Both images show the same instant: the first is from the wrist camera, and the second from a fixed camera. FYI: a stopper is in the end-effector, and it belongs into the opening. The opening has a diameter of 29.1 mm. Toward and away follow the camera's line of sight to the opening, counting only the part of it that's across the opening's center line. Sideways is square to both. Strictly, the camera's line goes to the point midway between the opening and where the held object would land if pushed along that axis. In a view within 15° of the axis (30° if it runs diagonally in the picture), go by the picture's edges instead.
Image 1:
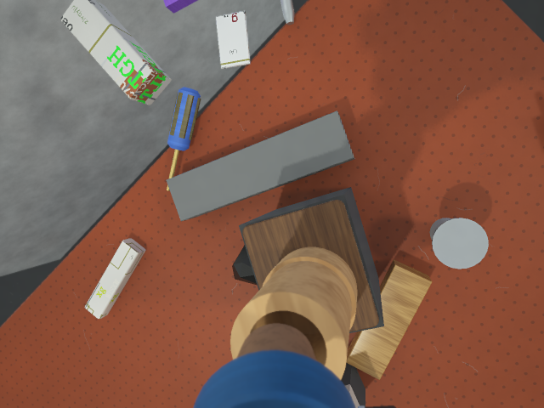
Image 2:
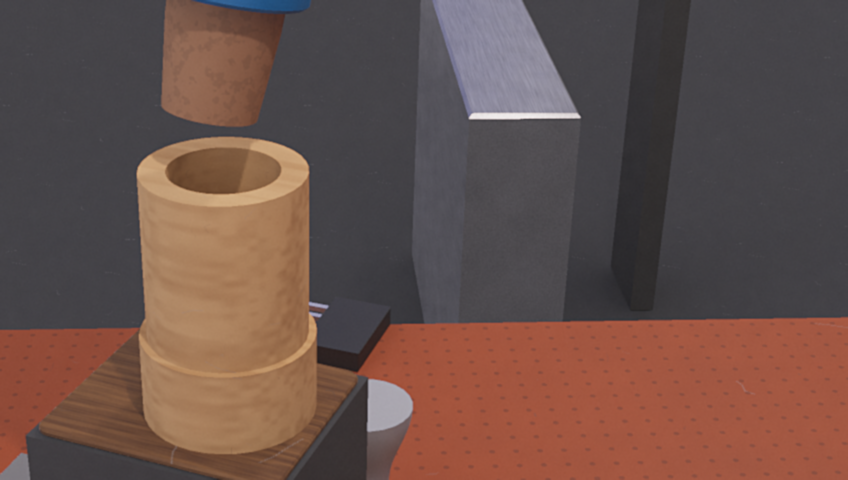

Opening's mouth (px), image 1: (286, 349)
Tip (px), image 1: (276, 358)
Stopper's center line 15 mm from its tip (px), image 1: (275, 387)
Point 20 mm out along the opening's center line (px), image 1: (272, 380)
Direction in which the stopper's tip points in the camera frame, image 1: [0.02, -0.14, 0.99]
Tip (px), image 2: (209, 112)
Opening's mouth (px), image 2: (223, 170)
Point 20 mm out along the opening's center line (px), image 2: (221, 95)
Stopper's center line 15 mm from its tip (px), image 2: (218, 53)
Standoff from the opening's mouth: 14.5 mm
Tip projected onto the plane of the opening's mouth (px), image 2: (211, 165)
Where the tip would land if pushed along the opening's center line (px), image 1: (286, 338)

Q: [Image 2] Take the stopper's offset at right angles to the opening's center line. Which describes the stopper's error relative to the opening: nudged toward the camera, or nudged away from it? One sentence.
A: It's nudged away from the camera.

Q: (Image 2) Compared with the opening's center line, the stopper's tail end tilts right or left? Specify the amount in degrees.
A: 10° right

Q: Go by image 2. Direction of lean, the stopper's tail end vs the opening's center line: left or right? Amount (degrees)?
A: 10° right

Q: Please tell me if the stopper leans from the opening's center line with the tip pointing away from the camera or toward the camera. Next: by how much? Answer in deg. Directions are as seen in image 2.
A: 8° toward

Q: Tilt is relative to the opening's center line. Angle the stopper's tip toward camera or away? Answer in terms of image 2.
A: away

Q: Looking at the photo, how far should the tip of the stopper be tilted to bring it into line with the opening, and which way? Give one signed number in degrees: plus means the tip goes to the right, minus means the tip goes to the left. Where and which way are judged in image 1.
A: 12°

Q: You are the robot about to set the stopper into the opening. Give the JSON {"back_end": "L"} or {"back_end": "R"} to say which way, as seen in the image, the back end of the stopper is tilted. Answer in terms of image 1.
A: {"back_end": "R"}
